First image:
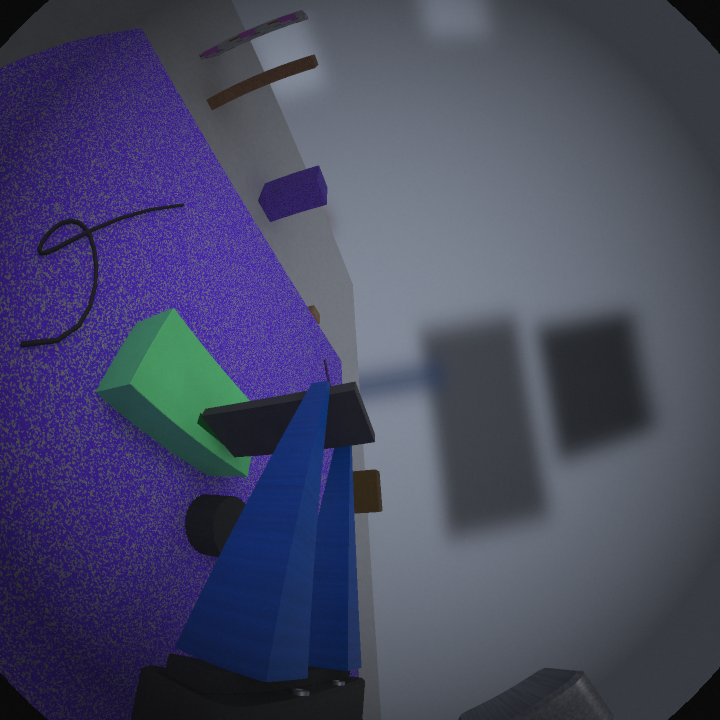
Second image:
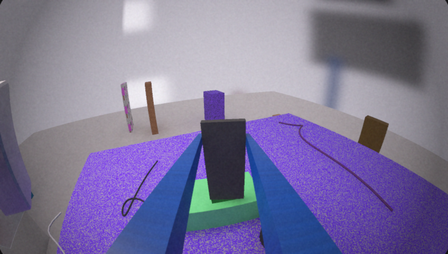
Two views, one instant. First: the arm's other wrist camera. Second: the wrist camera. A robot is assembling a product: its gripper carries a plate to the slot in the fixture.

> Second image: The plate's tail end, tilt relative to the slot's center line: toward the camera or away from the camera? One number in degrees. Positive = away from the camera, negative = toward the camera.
1
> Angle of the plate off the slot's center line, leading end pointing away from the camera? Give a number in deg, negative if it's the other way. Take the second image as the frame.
-1
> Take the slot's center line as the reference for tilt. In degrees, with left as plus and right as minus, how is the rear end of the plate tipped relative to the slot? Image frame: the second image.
+2°
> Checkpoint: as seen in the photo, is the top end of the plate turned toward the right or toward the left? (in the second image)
left
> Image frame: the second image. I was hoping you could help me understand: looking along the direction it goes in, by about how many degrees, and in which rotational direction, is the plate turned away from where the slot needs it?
14° clockwise
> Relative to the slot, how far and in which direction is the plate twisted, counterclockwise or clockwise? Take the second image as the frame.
It's twisted 14° clockwise.
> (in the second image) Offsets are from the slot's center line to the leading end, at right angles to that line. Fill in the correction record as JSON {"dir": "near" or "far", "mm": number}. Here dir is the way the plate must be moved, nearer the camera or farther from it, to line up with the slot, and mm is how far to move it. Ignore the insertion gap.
{"dir": "far", "mm": 1.9}
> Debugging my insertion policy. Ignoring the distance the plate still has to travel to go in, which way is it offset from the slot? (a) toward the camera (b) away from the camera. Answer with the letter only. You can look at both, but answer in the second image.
a
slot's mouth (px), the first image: (217, 434)
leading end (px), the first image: (219, 434)
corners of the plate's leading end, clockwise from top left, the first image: (205, 408), (236, 450), (234, 457), (200, 416)
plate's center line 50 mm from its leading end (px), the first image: (289, 425)
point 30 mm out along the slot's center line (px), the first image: (256, 431)
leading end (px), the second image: (226, 197)
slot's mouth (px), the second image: (228, 198)
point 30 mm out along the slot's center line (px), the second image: (228, 179)
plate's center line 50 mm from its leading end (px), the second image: (225, 162)
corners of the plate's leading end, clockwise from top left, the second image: (210, 196), (243, 194), (243, 198), (209, 199)
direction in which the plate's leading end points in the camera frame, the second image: [0.04, 0.93, 0.37]
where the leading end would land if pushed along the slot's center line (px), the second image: (226, 199)
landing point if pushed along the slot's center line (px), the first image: (215, 434)
